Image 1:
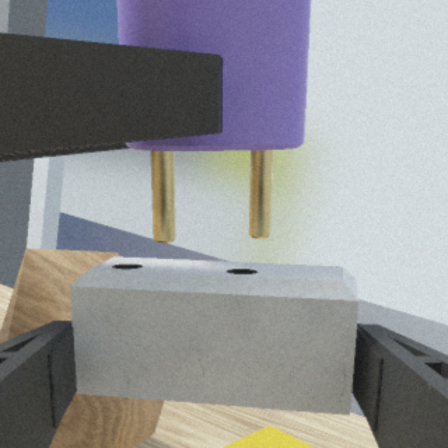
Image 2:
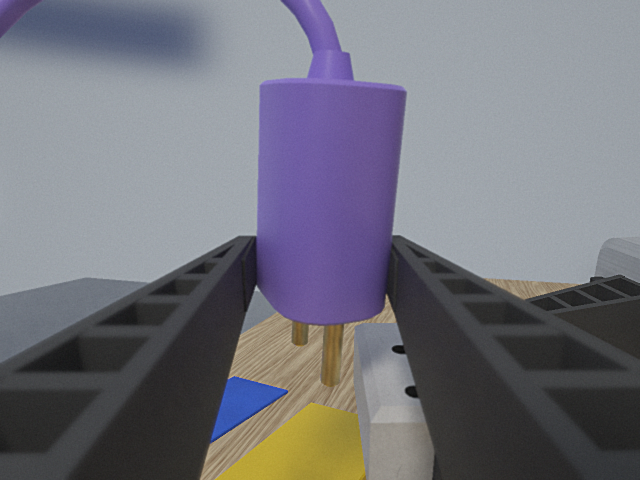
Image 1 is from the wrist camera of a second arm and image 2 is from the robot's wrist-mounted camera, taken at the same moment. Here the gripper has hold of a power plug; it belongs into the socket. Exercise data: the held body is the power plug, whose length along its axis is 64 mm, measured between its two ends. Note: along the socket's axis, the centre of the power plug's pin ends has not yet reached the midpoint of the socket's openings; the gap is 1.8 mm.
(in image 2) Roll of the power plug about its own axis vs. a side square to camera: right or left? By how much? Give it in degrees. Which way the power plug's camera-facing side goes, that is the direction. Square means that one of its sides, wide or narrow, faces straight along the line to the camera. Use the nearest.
Right, 25 degrees

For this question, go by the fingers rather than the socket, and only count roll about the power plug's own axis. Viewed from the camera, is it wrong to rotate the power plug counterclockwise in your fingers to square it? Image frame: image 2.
Yes

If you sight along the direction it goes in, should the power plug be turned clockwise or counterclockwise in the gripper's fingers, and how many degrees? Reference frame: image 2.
Clockwise, 23 degrees

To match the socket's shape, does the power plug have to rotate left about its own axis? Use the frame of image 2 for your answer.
Yes

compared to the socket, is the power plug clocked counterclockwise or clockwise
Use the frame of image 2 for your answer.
counterclockwise

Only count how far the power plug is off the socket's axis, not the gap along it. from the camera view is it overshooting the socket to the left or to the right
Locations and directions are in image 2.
to the left

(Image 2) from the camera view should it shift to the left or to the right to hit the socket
to the right
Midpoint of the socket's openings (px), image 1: [183, 268]
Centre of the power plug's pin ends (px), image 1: [212, 239]
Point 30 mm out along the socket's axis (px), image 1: [183, 69]
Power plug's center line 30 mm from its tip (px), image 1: [213, 72]
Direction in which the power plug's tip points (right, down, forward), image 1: [0.00, 0.94, 0.34]
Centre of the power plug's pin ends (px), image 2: [313, 361]
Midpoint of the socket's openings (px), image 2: [407, 368]
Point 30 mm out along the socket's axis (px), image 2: [414, 250]
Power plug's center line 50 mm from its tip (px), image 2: [326, 152]
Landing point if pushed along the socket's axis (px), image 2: [313, 367]
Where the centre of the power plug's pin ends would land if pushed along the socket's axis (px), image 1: [212, 248]
